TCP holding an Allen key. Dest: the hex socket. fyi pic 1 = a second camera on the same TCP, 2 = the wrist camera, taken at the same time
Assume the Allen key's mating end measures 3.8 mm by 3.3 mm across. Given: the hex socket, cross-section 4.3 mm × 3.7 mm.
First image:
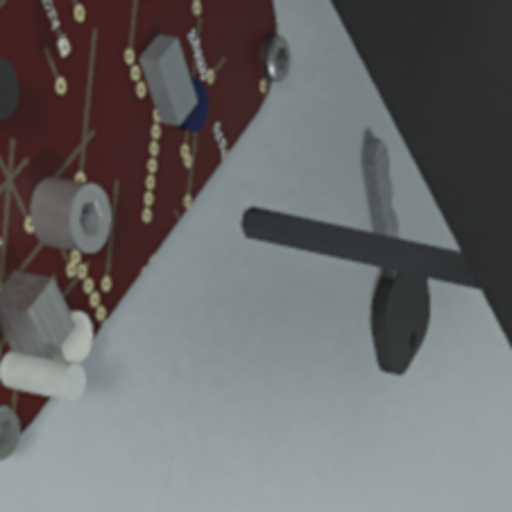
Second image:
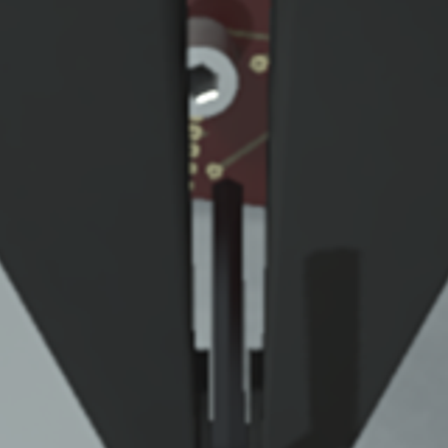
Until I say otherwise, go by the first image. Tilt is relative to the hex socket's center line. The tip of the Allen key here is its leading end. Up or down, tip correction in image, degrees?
Down 2°
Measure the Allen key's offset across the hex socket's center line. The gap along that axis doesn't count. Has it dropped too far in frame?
No
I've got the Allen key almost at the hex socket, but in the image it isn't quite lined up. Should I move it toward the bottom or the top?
bottom
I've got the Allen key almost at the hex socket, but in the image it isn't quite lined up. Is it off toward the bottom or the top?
top
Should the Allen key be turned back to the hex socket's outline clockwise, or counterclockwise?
clockwise
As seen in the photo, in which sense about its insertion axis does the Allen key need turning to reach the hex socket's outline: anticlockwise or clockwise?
clockwise
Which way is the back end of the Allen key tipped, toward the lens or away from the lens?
Away from the lens
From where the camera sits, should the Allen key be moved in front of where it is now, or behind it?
in front
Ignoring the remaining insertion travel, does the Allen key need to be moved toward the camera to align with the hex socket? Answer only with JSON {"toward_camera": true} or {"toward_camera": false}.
{"toward_camera": true}
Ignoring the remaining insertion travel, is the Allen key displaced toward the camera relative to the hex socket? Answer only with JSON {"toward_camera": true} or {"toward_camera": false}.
{"toward_camera": false}
